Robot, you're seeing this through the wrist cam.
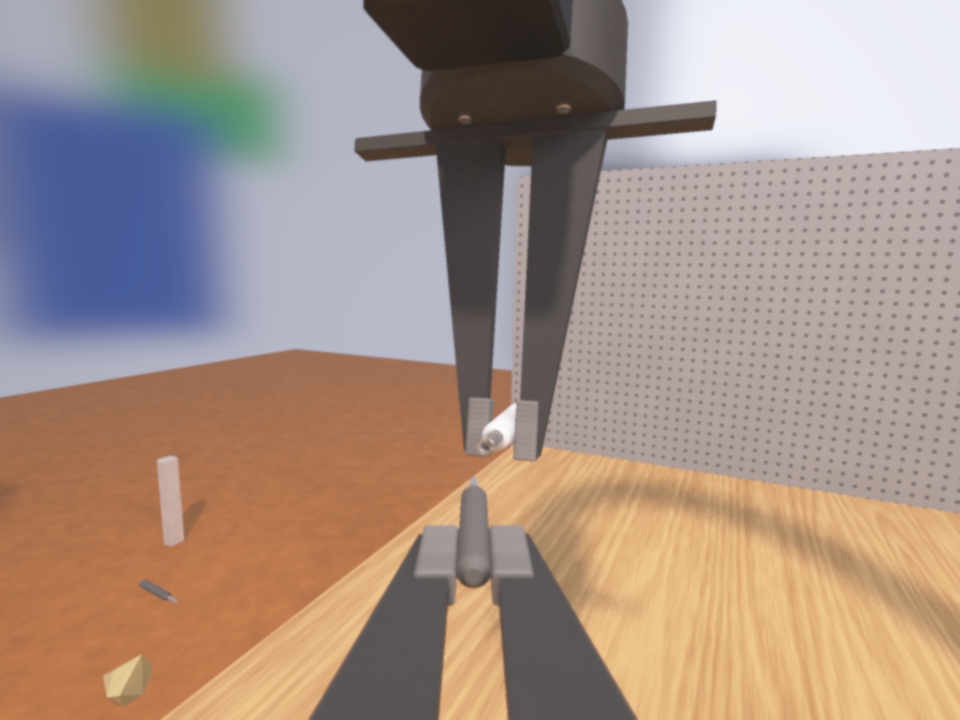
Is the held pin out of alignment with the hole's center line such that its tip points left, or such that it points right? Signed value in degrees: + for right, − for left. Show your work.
Tip at (473, 476)
50 mm back along its center line: (473, 569)
If it were straight, that would be at (393, 562)
The difference has a component of 75.8 px right
At about 4.87 px/mm, that's 75.8 / 4.87 = 15.6 mm
Its back end leans asin(15.6 / 50) = 18° that way, so its tip points left
Final answer: -18
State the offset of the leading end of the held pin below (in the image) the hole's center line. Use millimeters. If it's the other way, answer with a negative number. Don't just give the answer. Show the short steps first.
Tip at (473, 476), hole at (485, 447)
Gap along the axis ≈ 10.1 mm
Pushed straight in, it lands at (484, 465)
Its miss has a component of 18.5 px down in the image
Scale that way ≈ 3.2 px/mm
Offset = 18.5 / 3.2 = 5.8 mm
Final answer: 5.8
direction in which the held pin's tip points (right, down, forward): [-0.01, -0.13, 0.99]
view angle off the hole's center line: 24°
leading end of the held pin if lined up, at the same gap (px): (474, 457)
